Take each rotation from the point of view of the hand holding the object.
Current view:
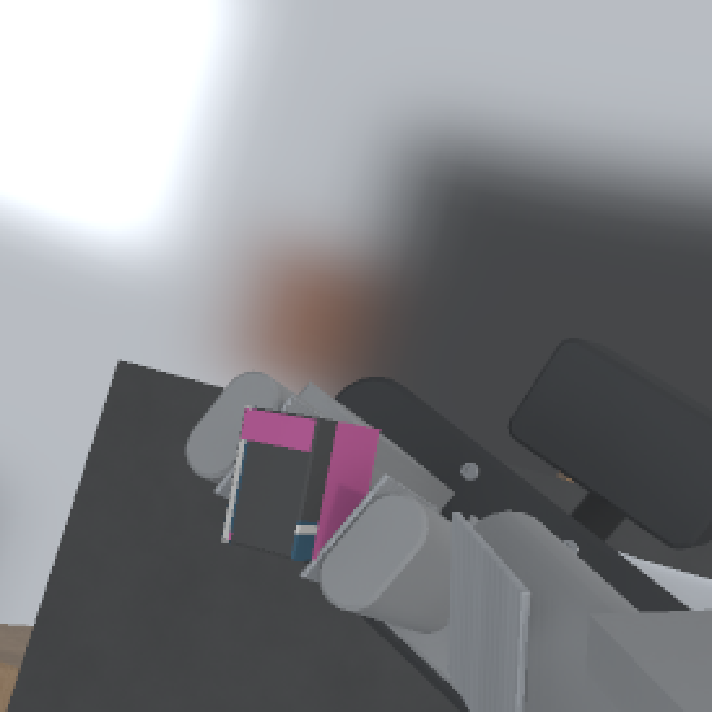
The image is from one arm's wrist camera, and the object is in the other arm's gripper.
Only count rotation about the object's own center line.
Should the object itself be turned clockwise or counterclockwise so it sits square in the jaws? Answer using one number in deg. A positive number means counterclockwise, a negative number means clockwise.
27

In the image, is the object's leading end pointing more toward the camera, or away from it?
toward
